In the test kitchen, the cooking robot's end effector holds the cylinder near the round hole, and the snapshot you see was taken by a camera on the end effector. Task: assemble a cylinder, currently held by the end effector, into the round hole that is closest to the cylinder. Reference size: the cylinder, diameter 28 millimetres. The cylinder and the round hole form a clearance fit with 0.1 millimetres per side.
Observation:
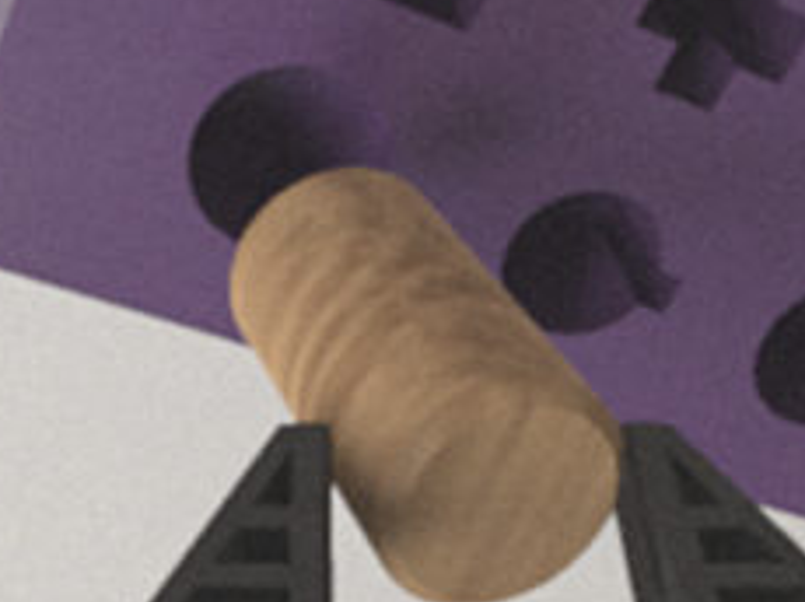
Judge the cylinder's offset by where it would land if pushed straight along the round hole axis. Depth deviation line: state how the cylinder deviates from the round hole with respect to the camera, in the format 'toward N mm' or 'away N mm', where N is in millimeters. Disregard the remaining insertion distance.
away 2.6 mm

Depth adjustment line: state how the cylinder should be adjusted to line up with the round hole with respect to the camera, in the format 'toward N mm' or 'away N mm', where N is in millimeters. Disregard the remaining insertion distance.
toward 2.6 mm

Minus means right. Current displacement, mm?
-1.9 mm

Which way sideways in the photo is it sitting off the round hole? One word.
right

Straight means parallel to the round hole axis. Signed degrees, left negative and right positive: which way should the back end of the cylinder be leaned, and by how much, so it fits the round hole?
-11°
